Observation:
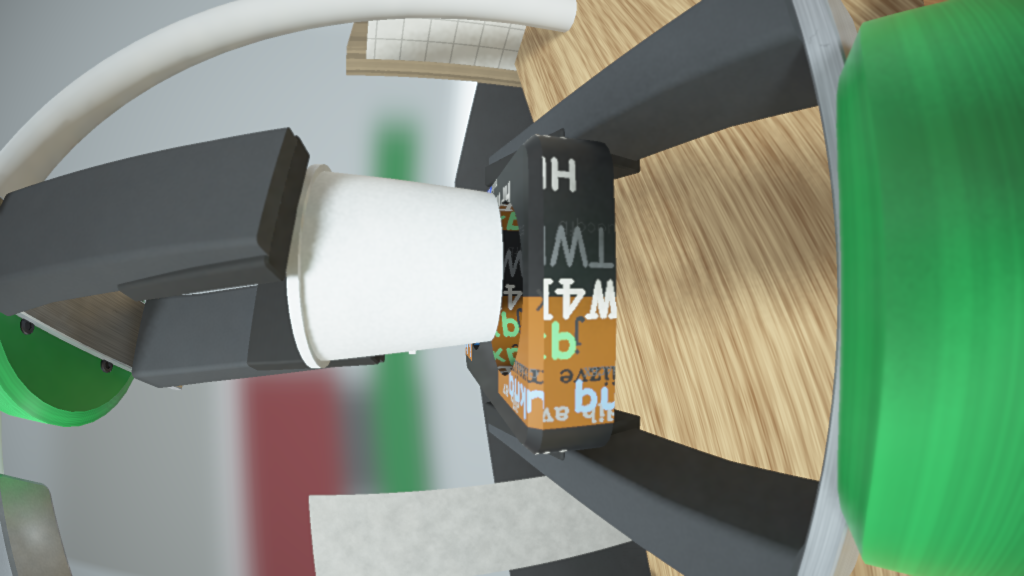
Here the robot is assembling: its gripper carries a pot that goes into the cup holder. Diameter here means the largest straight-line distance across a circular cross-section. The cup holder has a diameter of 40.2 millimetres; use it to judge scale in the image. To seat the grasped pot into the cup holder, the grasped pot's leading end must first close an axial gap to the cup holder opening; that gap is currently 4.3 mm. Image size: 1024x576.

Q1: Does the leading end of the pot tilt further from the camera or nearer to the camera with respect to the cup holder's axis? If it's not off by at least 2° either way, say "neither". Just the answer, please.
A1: neither

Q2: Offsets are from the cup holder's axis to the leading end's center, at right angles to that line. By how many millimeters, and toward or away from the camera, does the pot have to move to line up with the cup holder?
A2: 6.7 mm away from the camera.

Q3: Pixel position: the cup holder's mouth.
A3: (501, 288)

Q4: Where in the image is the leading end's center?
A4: (488, 266)

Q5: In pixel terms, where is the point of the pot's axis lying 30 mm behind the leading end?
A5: (346, 266)

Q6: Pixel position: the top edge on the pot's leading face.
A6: (489, 194)

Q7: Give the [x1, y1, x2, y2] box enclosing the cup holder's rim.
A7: [487, 200, 522, 375]

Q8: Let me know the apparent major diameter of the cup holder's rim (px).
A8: 175 px

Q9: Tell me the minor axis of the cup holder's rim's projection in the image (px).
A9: 35 px

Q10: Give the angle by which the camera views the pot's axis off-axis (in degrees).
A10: 81°

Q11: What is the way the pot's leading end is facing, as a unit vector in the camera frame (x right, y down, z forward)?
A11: [0.98, 0.00, 0.22]

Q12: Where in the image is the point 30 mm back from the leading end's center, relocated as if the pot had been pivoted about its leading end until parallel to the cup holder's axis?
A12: (346, 265)

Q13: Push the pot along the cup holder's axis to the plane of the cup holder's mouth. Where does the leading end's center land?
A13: (508, 267)

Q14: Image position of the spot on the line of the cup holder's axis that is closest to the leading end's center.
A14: (483, 288)
